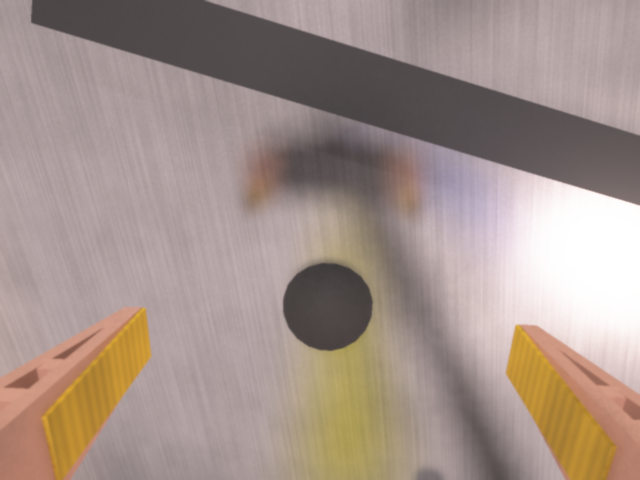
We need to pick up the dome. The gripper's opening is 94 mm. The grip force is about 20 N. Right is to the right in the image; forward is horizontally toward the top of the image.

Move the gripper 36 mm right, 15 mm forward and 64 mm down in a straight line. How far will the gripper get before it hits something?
All the way
